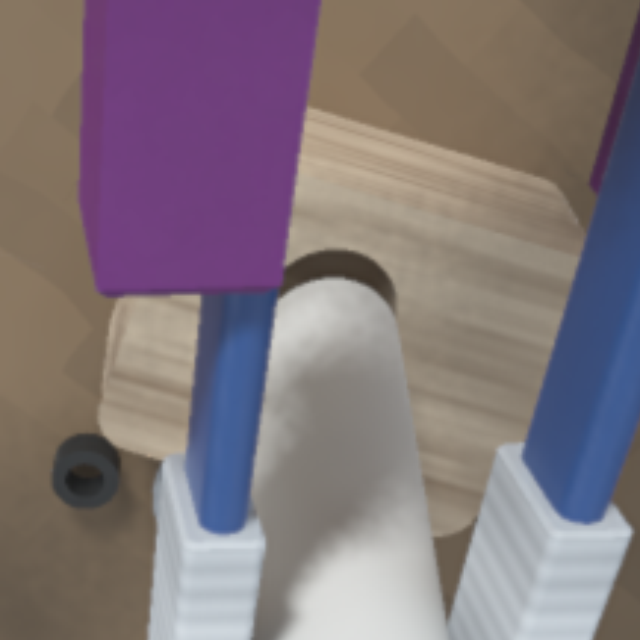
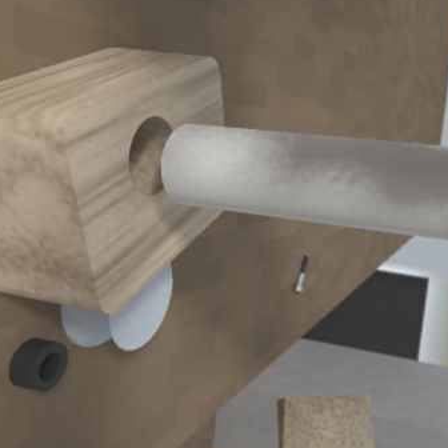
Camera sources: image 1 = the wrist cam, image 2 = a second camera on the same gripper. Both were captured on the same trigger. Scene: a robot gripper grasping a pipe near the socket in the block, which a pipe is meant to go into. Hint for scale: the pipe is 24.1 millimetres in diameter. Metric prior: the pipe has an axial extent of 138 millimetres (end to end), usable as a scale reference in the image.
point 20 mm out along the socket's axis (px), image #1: (335, 366)
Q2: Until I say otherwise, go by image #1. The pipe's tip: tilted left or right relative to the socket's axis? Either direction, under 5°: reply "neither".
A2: neither
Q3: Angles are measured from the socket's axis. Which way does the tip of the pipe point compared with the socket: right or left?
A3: Right
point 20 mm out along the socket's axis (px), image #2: (214, 164)
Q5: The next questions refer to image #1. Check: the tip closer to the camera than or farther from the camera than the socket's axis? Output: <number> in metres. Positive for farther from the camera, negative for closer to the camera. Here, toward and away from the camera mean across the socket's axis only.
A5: 0.000
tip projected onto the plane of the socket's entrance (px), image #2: (153, 159)
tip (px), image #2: (187, 164)
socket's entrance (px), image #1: (327, 314)
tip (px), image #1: (326, 346)
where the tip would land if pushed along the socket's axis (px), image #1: (322, 317)
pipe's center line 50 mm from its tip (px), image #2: (342, 181)
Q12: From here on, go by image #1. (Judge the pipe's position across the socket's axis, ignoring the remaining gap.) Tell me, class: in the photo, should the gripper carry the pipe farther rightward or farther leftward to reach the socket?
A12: It should carry it farther rightward.
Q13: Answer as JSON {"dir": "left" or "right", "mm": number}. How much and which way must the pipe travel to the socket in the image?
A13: {"dir": "right", "mm": 1}
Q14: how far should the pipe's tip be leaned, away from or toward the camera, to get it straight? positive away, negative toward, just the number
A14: -6°
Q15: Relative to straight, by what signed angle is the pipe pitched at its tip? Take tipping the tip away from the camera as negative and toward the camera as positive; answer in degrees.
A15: -6°
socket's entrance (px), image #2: (153, 156)
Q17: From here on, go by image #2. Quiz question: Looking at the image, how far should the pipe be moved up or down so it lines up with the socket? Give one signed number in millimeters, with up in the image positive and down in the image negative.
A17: +1 mm
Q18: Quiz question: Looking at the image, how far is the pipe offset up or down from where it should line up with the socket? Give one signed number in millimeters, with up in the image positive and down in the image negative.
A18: -1 mm
